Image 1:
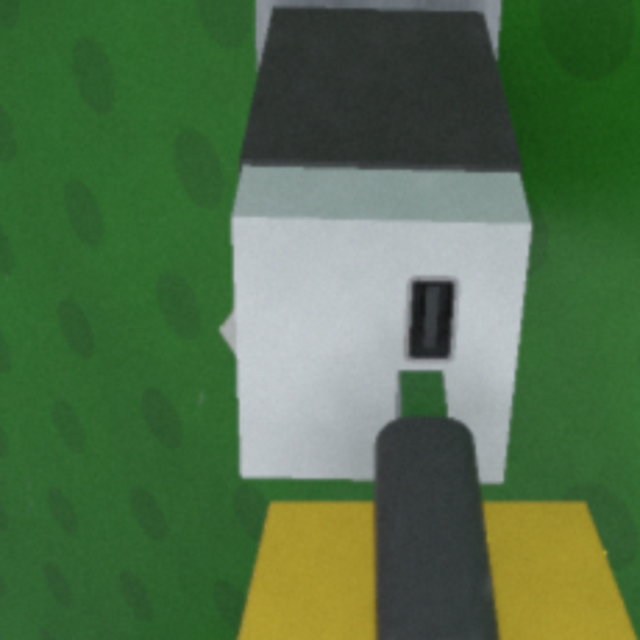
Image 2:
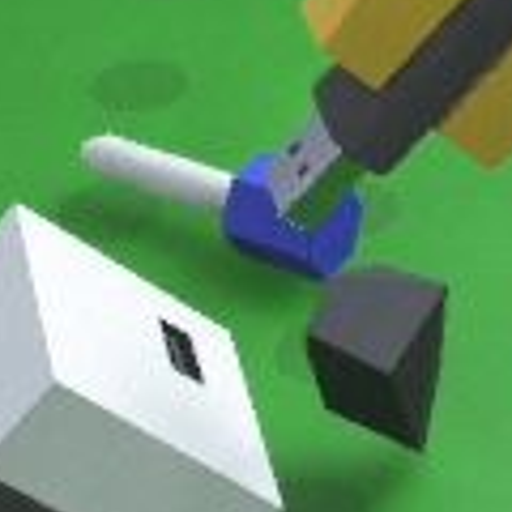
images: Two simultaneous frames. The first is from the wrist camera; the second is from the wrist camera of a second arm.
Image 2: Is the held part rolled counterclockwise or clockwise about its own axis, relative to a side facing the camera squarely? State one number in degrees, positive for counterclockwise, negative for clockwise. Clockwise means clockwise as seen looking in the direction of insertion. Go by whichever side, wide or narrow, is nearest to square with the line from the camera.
31

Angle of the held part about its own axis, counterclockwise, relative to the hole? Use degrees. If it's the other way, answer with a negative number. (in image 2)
1

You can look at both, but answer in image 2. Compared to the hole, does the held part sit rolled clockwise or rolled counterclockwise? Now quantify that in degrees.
Counterclockwise, 1°

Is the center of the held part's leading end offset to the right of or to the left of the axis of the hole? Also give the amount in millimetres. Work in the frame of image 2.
Left, 3 mm

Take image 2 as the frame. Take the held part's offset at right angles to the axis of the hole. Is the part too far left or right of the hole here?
left
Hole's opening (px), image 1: [431, 320]
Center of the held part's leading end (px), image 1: [418, 411]
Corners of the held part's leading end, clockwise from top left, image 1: [396, 368], [444, 368], [440, 452], [394, 452]
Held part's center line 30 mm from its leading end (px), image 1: [432, 608]
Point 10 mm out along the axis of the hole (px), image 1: [434, 363]
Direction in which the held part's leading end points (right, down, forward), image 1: [0.00, -0.58, 0.82]
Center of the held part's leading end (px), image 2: [284, 201]
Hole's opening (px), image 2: [181, 351]
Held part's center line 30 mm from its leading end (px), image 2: [452, 20]
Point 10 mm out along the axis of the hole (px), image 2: [233, 295]
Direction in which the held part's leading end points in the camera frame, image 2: [-0.68, 0.64, 0.36]
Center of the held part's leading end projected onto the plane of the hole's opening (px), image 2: [164, 333]
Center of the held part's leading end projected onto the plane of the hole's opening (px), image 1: [412, 304]

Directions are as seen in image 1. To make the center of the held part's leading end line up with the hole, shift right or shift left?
Right

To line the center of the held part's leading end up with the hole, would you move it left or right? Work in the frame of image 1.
Right
